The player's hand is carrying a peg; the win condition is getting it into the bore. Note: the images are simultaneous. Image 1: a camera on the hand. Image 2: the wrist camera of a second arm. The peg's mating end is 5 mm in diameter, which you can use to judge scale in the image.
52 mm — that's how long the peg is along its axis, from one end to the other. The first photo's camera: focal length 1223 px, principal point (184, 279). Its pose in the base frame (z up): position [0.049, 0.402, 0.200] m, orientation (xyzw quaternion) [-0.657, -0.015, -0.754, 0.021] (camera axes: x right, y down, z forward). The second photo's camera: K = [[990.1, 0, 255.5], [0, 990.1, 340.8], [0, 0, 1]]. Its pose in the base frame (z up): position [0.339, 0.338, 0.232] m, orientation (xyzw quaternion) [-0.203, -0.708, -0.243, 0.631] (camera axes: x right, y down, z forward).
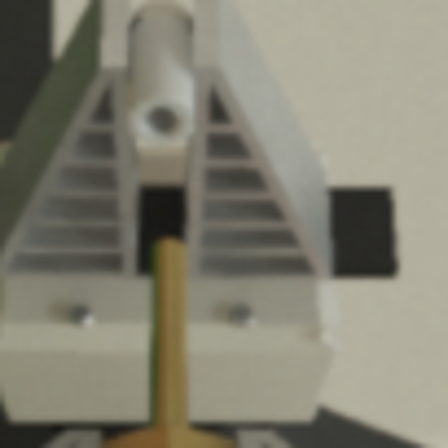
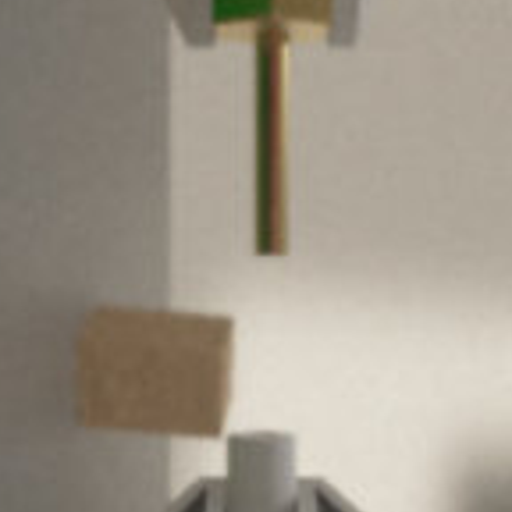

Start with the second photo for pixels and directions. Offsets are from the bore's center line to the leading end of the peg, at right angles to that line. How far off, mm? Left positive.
-1.4 mm
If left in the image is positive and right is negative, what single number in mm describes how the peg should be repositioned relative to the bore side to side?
+1.4 mm
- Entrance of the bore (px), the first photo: (160, 122)
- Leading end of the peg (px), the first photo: (169, 250)
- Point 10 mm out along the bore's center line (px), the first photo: (160, 169)
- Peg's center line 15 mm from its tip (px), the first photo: (168, 343)
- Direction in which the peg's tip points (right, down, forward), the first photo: [-0.01, -0.82, 0.57]
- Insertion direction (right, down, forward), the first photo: [0.00, -0.77, 0.64]
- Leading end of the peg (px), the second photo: (270, 256)
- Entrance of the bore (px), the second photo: (261, 433)
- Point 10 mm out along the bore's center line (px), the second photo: (261, 364)
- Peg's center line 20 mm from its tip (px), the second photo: (271, 115)
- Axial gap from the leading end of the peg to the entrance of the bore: 25.7 mm
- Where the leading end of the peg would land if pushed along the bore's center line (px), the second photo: (270, 433)
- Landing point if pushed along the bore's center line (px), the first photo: (169, 122)
